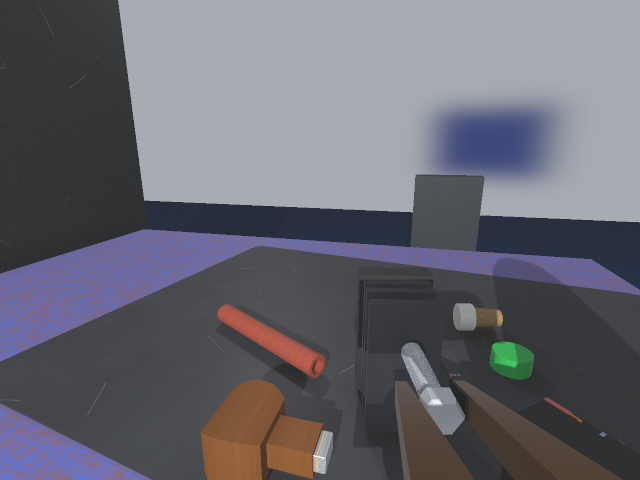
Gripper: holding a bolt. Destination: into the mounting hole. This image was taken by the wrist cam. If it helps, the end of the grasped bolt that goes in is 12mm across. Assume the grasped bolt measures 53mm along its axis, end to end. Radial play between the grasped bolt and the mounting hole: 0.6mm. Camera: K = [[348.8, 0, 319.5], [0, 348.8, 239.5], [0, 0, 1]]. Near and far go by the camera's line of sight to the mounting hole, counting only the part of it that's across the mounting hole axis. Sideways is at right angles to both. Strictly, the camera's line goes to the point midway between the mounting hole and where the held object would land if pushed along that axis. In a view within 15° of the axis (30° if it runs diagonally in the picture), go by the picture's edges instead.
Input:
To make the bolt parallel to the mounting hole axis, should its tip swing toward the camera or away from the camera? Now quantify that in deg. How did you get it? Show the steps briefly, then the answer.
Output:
If it were straight, the bolt would be seen about 34° from end-on
It's seen about 36° from end-on
Its rear end leans 36 - 34 = 2° away from the camera, so its tip points toward the camera
=> 2° away
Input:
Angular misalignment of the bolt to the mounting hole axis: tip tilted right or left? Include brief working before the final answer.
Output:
Tip at [410, 350]
50 mm back along its center line: [440, 414]
If it were straight, that would be at [435, 414]
The difference has a component of 4.8 px right
At about 2.27 px/mm, that's 4.8 / 2.27 = 2.1 mm
Its rear end leans asin(2.1 / 50) = 2° that way, so its tip points left
=> left
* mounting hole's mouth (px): [414, 350]
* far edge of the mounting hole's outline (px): [417, 359]
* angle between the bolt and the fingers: 15°
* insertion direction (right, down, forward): [0.03, -0.26, 0.97]
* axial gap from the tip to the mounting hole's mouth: 1.0 mm
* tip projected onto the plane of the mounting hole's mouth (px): [410, 349]
